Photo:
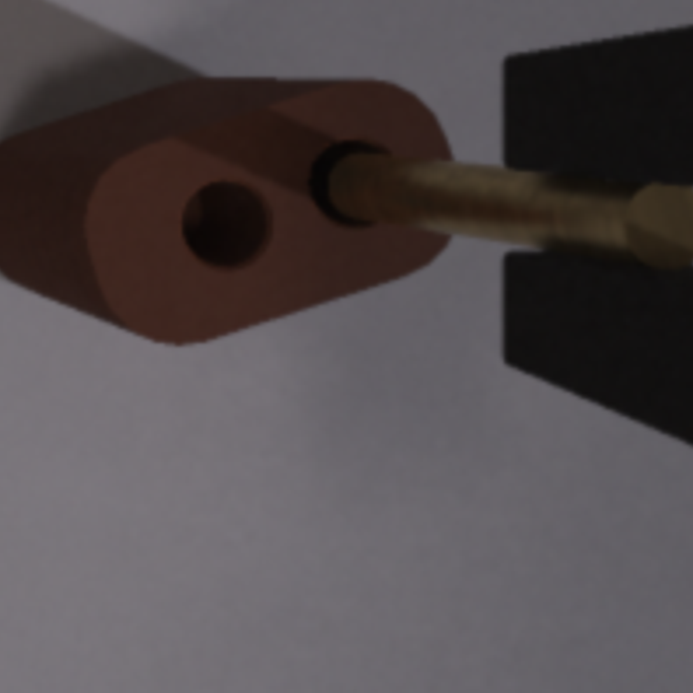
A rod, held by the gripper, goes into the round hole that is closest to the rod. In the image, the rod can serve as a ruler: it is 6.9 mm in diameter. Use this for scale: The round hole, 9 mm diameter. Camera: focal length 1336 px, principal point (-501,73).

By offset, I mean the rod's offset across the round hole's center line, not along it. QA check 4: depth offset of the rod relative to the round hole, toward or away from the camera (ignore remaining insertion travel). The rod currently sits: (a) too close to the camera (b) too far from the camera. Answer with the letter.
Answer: b
